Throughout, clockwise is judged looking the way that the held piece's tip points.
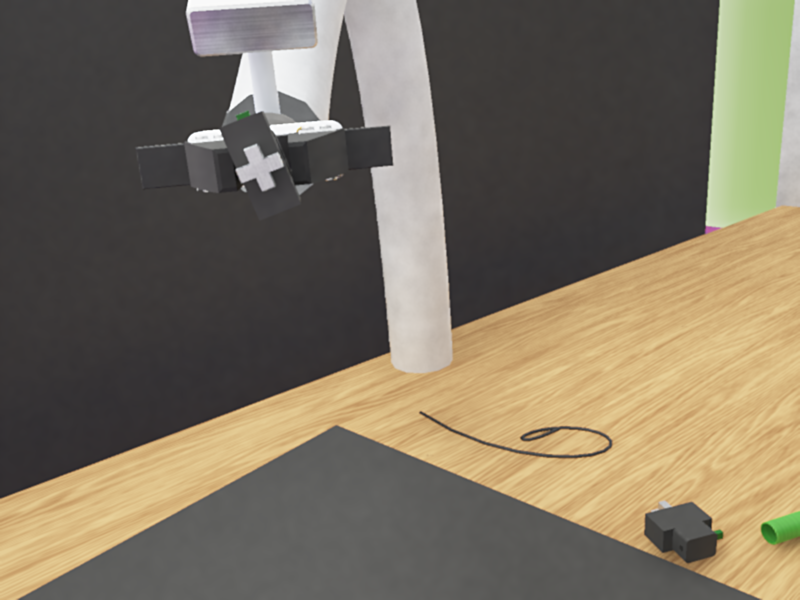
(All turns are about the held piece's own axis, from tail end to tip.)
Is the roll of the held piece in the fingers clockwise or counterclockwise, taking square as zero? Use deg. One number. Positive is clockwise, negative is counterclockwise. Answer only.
16
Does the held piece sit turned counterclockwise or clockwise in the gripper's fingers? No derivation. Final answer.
clockwise
